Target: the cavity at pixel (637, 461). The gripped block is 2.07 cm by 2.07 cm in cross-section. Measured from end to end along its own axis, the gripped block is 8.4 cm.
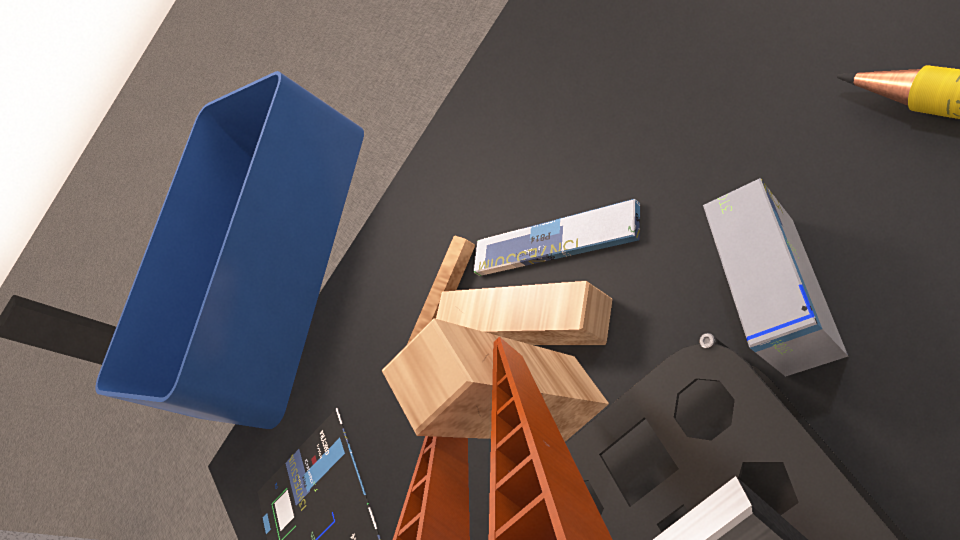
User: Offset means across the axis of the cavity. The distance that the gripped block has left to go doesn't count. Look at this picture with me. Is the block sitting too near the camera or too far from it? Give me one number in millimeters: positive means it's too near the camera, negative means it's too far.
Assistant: -22 mm
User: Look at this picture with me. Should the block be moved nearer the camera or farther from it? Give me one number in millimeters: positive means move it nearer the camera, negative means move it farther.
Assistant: +22 mm
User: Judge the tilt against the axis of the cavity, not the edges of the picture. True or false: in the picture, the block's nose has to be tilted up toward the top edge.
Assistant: False
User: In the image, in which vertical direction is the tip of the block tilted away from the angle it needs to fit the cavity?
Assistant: Up
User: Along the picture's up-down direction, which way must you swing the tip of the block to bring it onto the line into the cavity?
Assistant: Downward
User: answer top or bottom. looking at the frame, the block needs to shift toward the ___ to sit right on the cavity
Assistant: bottom
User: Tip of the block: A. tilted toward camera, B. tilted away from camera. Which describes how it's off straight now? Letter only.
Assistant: B
